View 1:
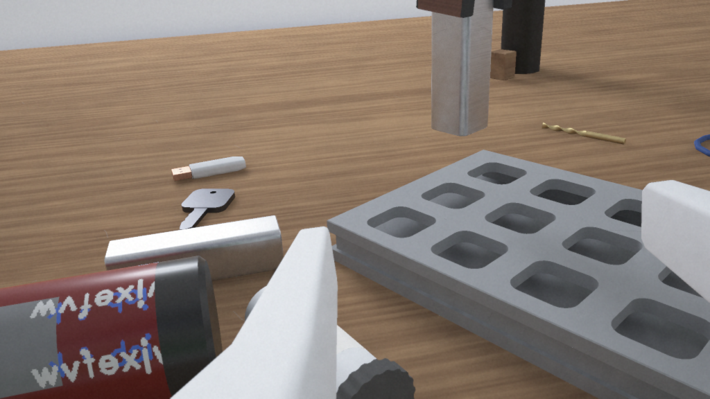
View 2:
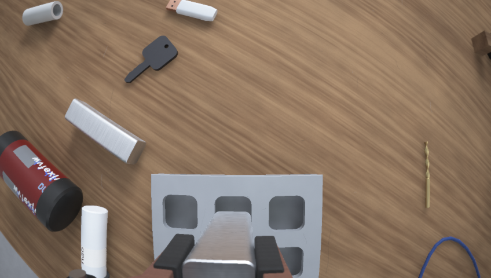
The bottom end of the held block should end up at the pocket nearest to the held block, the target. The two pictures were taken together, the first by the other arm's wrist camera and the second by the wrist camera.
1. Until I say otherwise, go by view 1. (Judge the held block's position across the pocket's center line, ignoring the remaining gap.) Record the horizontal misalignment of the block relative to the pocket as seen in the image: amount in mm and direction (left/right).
2.3 mm right
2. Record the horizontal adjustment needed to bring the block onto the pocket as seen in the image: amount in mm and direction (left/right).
2.3 mm left
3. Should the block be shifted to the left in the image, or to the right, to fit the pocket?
It should be shifted to the left.
